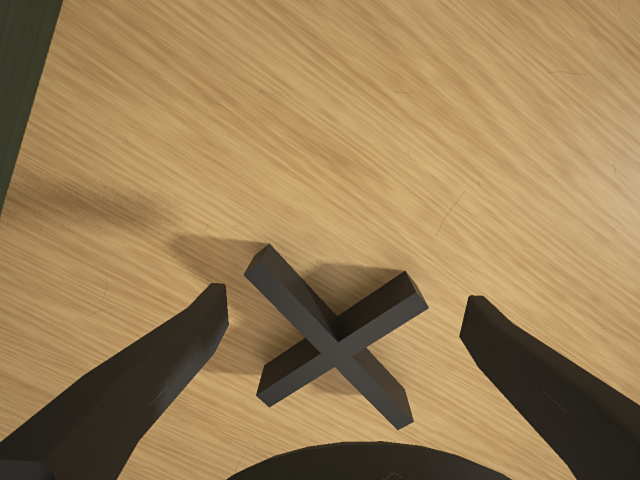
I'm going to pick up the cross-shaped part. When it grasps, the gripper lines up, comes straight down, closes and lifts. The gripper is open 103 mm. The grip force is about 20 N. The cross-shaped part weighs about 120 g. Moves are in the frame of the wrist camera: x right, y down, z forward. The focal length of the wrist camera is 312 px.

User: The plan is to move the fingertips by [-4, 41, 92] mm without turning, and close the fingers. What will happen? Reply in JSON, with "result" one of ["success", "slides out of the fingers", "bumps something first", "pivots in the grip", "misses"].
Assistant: {"result": "success"}

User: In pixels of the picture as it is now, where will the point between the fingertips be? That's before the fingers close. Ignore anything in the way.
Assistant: [328, 339]

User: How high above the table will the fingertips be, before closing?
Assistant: 13 mm
